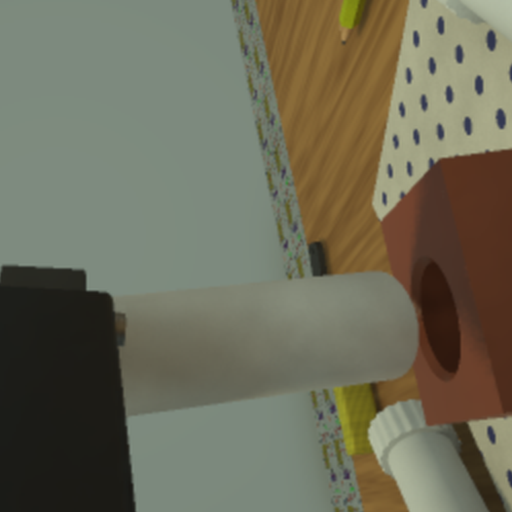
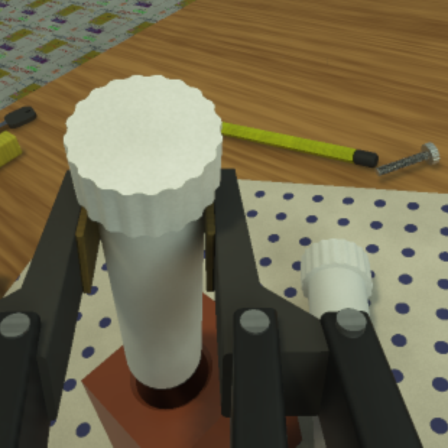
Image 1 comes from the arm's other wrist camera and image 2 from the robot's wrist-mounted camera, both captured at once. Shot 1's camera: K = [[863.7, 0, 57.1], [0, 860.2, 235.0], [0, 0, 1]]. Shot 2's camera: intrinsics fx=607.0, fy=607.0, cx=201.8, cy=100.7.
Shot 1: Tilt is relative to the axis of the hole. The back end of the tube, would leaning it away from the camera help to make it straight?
Yes

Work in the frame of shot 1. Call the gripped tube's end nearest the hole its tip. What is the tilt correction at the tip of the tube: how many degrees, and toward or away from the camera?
20° toward the camera
